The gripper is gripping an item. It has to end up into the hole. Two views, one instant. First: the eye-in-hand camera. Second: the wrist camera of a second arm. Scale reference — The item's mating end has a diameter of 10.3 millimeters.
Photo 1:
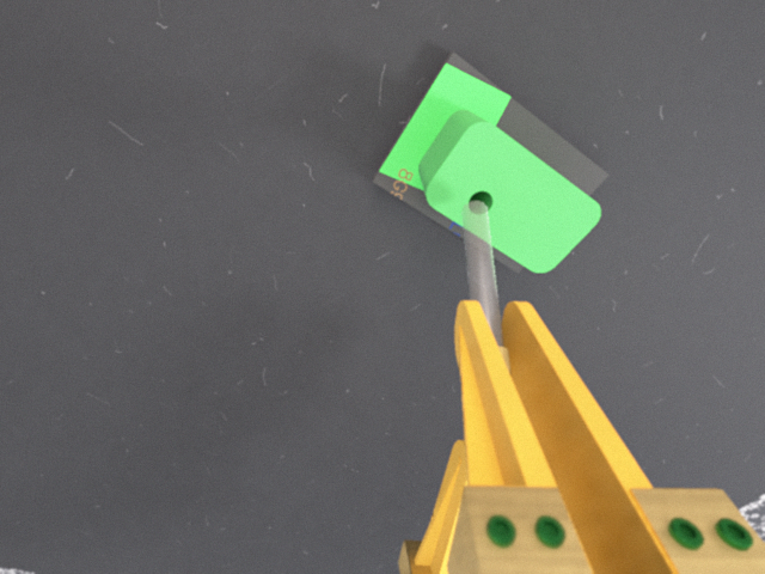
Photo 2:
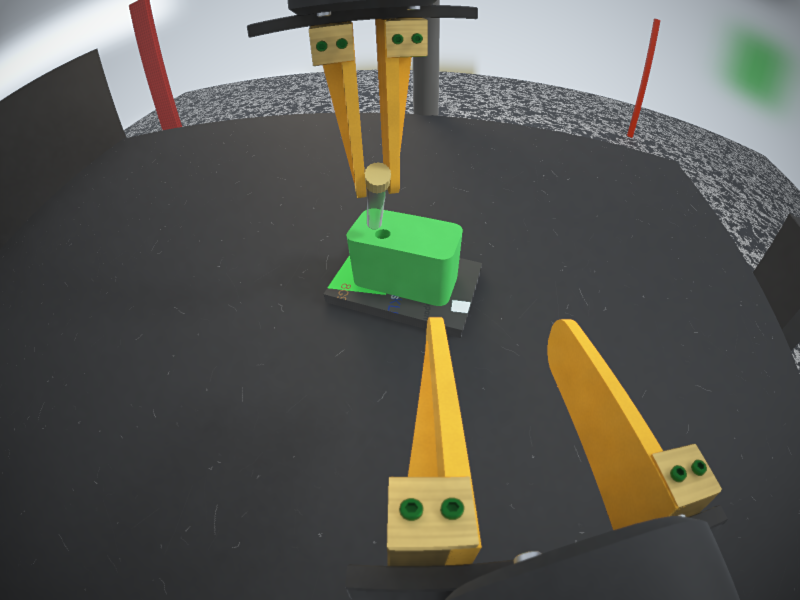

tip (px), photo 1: [474, 207]
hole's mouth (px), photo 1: [480, 203]
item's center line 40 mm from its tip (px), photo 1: [483, 295]
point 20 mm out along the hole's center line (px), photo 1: [491, 219]
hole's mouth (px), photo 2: [382, 233]
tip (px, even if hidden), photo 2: [374, 222]
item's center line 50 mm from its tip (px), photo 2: [376, 191]
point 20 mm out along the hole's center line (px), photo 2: [380, 209]
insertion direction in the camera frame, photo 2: [0.02, 0.66, 0.75]
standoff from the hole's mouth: 9.7 mm
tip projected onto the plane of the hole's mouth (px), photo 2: [375, 234]
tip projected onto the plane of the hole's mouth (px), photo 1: [469, 200]
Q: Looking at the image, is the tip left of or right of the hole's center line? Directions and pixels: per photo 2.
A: left
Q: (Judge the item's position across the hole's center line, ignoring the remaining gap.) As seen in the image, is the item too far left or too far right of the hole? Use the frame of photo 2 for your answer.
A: Too far left
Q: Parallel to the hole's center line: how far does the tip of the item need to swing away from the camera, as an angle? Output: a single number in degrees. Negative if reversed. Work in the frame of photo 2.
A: -34.8
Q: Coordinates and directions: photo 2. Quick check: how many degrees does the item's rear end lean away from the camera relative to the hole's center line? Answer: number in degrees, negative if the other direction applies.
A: -34.8
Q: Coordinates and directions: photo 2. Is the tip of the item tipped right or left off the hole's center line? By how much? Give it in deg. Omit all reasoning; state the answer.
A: left, 3.5°
